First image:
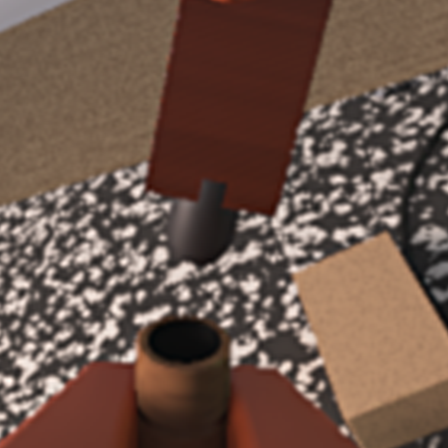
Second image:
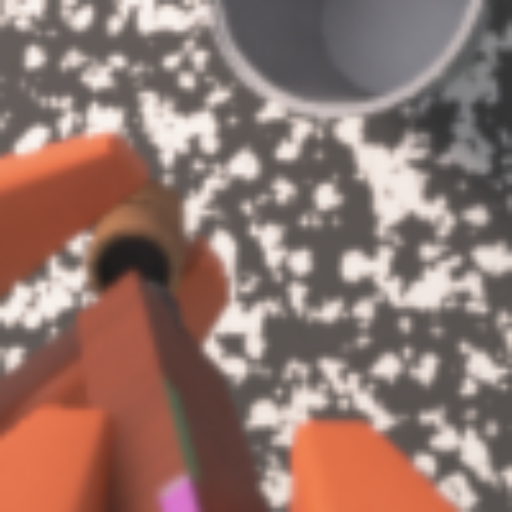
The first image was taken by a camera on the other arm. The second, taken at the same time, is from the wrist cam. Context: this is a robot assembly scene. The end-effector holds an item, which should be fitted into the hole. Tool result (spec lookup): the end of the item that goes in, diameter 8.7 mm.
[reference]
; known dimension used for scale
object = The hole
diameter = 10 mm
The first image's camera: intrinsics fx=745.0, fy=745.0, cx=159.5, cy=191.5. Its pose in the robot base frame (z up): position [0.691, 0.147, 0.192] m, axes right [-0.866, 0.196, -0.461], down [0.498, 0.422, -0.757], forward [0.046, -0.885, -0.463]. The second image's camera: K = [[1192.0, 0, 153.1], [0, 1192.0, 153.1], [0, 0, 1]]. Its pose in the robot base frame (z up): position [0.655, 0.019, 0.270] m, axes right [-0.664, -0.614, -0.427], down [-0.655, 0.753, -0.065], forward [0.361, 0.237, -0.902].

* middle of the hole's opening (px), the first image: x=184, y=340
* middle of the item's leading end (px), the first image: x=195, y=254
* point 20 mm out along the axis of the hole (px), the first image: x=187, y=204
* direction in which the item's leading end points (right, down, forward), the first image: [-0.19, 0.92, 0.34]
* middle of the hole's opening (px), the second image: x=133, y=270
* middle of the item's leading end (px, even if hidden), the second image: x=140, y=306
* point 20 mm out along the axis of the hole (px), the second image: x=119, y=331
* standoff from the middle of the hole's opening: 12 mm
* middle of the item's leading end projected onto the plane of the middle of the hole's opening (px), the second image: x=147, y=271
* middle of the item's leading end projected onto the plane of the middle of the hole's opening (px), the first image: x=193, y=333
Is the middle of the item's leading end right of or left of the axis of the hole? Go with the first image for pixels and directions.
right
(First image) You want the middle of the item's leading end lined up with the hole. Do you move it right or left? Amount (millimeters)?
left, 1 mm
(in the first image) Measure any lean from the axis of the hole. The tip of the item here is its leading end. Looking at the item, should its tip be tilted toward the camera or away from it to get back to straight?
away
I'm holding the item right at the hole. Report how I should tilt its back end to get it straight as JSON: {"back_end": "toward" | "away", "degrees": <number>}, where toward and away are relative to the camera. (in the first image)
{"back_end": "toward", "degrees": 5}
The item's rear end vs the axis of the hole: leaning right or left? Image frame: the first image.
right
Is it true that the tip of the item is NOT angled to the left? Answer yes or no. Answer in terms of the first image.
no
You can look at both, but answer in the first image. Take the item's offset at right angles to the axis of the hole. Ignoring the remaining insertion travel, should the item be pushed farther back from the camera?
No.
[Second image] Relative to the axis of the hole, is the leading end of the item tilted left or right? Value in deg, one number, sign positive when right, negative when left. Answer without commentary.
-11
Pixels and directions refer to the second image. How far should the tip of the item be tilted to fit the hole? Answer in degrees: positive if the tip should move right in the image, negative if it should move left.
+11°
